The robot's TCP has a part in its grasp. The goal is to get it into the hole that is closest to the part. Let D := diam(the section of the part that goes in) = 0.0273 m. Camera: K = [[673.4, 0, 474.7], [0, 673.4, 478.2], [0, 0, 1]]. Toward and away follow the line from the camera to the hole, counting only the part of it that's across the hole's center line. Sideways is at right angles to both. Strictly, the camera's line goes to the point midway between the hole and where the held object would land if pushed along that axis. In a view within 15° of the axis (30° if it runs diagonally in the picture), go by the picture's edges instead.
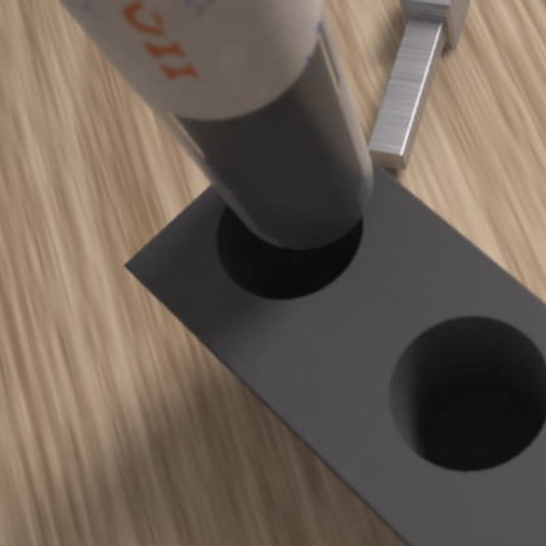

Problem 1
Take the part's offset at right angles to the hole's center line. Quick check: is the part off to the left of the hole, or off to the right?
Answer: It's off to the right.

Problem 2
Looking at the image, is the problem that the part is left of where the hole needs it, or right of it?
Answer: It's right of it.

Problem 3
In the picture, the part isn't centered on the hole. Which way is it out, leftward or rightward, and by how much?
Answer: Rightward, 7 mm

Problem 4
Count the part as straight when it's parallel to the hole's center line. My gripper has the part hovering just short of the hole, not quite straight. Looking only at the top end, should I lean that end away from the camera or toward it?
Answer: Away from the camera.

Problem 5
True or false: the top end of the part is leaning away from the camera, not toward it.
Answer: False

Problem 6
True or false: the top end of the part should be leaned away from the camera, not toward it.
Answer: True

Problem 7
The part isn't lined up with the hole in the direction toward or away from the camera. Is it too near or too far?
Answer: Too far
